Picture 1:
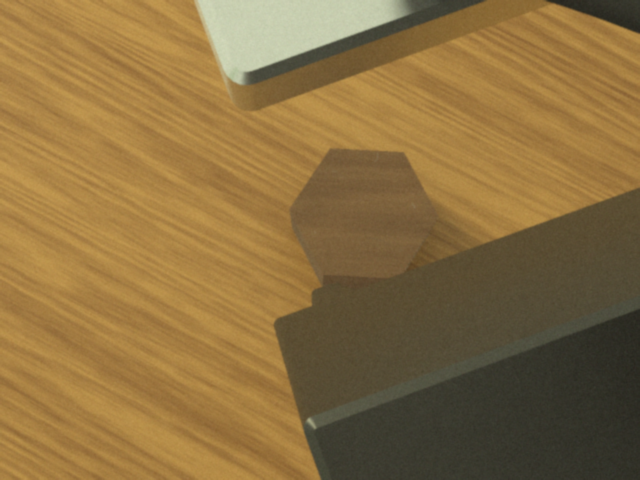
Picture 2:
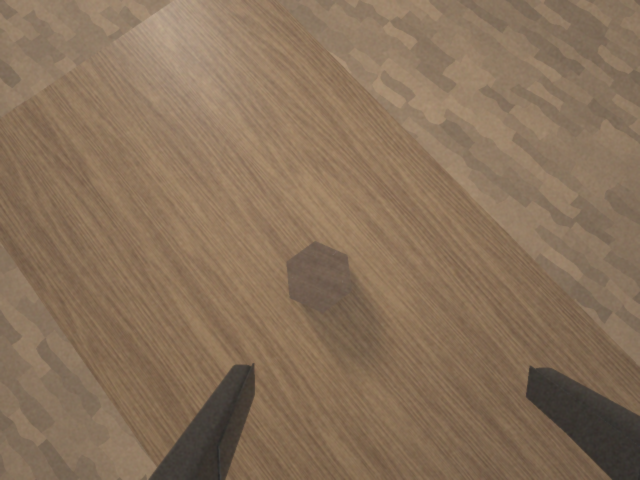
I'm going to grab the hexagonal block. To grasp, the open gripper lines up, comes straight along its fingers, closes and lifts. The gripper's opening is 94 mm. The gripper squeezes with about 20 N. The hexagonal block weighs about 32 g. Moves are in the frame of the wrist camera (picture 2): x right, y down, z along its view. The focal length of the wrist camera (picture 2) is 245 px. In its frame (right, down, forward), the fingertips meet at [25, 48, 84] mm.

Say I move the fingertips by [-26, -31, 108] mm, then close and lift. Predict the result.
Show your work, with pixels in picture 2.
Open fingertips: [258, 260] and [378, 262]
Their height above the table: 11 mm
Way in: clear.
The fingers overlap it by 24 mm from their tips.
Width at the pads: 44 mm
Once gripped, the pads press on it head-on.
Weight: about 32 g
Center of mass: [318, 276]
The pads can hold that.
Answer: It's held firmly, and lifts cleanly.

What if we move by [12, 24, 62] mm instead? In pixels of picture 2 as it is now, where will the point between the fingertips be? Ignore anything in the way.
[380, 361]

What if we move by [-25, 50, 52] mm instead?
[319, 416]
